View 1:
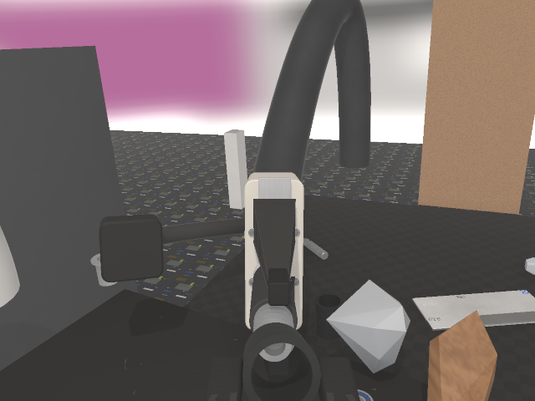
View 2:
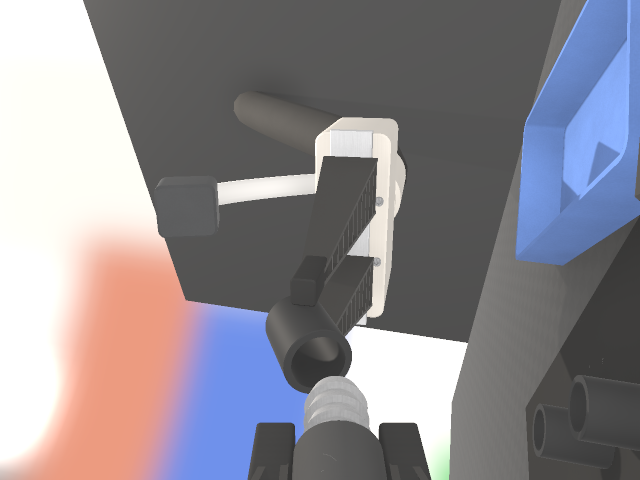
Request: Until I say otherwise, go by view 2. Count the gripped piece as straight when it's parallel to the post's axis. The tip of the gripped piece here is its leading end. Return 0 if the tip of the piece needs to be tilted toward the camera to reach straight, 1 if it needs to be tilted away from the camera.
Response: 1
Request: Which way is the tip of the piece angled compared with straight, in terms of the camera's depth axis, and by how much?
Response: Toward the camera, 2°
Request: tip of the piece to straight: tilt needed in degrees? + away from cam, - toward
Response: +2°
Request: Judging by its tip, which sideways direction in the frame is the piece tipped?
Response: Right
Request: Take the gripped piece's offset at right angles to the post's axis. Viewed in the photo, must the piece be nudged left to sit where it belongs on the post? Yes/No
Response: No
